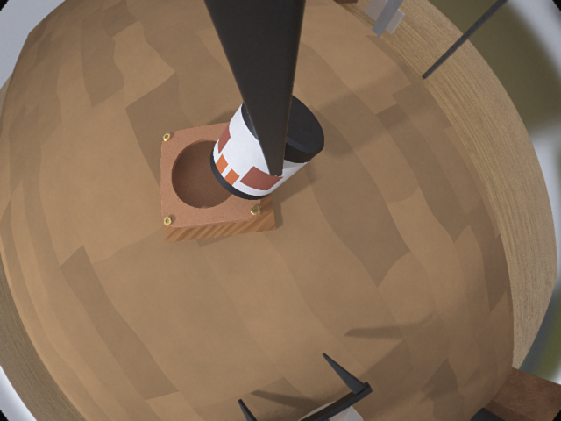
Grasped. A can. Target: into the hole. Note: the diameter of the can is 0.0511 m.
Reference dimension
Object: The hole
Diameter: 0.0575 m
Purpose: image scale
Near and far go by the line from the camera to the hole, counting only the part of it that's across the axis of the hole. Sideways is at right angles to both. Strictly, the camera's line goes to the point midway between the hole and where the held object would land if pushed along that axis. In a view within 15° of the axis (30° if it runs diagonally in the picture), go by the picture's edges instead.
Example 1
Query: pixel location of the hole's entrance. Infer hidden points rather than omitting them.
[204, 171]

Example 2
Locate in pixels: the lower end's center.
[242, 169]

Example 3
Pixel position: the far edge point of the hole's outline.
[191, 143]

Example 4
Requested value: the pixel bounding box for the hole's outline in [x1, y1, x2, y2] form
[171, 138, 240, 208]

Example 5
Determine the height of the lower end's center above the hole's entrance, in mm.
14.4 mm

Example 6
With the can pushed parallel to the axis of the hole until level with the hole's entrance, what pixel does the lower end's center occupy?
[244, 174]

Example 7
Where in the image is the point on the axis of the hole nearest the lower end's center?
[200, 166]

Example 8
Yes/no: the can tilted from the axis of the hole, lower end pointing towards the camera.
Yes

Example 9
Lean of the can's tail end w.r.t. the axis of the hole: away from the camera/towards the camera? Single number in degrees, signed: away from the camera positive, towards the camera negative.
3

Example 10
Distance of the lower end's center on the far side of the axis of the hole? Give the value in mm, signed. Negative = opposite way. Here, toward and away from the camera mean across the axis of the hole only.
-17.3

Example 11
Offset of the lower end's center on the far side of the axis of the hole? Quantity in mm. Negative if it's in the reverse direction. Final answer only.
-17.3

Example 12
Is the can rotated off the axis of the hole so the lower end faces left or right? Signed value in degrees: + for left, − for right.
37

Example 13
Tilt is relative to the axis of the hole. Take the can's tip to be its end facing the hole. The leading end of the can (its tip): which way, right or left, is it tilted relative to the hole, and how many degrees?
Left, 37°
